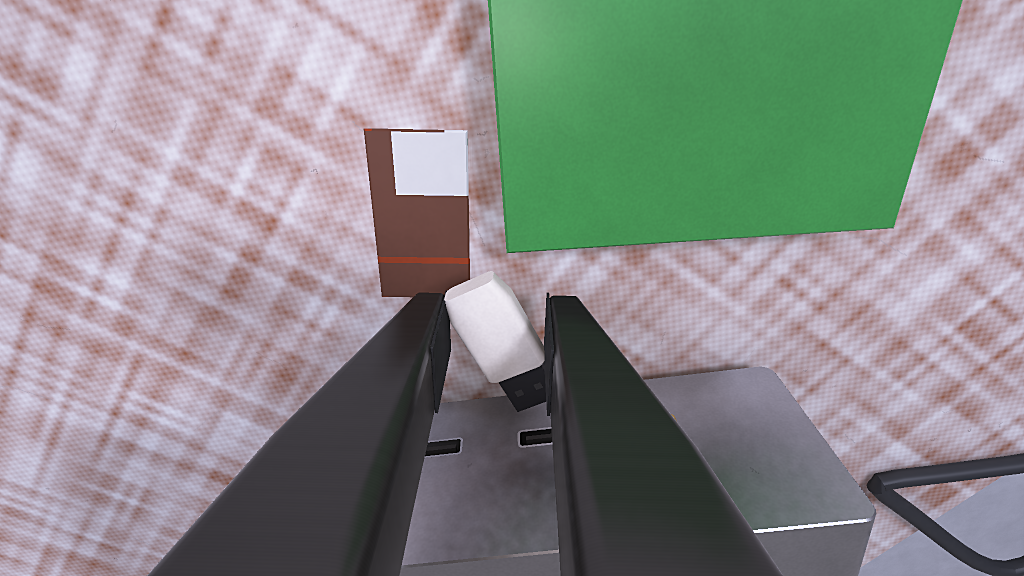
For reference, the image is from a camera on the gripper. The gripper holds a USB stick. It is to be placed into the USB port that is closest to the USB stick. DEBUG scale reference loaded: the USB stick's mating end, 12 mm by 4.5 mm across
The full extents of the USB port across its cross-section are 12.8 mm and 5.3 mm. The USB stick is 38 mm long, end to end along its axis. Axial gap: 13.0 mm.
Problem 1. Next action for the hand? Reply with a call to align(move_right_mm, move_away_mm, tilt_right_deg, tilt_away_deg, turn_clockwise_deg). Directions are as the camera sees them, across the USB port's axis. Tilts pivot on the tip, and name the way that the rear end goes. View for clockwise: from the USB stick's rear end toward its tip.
align(0.0, -0.1, 19, -1, -2)
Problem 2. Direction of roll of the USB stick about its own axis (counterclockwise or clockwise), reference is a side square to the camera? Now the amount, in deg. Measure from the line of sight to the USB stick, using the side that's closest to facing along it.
19° clockwise
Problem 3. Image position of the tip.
(538,399)
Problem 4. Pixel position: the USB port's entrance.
(543,436)
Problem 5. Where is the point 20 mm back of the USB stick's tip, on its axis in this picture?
(503,342)
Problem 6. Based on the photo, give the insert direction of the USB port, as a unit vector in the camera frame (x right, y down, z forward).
[0.13, 0.87, 0.47]
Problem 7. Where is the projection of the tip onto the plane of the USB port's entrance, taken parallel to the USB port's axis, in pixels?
(543,436)
